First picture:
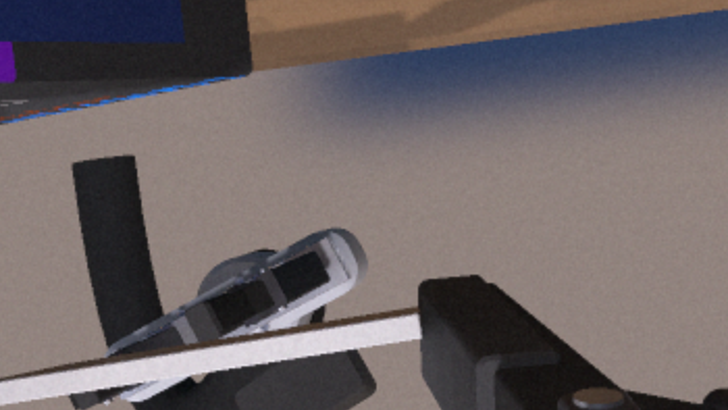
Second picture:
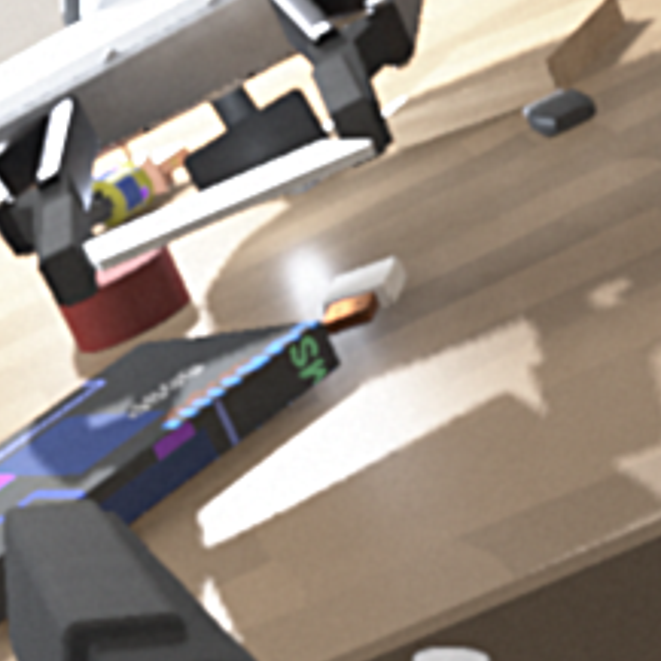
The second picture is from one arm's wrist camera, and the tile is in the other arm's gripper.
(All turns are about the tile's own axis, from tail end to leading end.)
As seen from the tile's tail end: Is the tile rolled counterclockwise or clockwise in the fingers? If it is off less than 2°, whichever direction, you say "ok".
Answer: Counterclockwise
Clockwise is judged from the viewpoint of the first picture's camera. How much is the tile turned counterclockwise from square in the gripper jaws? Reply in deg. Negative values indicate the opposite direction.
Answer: 4
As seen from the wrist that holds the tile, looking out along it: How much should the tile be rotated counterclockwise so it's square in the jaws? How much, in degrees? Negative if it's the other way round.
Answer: -4
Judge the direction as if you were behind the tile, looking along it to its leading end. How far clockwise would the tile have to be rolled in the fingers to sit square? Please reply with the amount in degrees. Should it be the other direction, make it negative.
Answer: 4
